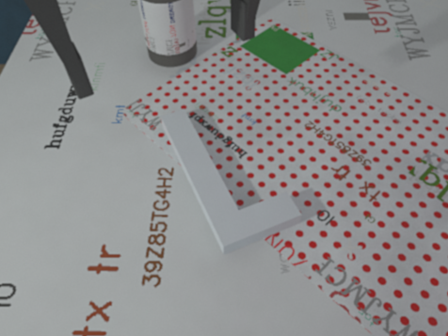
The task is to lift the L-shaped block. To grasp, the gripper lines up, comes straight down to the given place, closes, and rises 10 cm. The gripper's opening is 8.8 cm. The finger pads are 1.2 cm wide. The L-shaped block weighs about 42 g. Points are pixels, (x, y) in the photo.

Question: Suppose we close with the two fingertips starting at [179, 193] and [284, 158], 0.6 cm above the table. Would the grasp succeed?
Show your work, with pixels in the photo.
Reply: Way in: clear.
The fingers overlap it by 0.7 cm from their tips.
Width at the pads: 2.1 cm
Once gripped, the pads press on it head-on.
Weight: about 42 g
Center of mass: [216, 182], 0.6 cm horizontally from the middle of where it's gripped
The pads can hold that.
Answer: Yes.
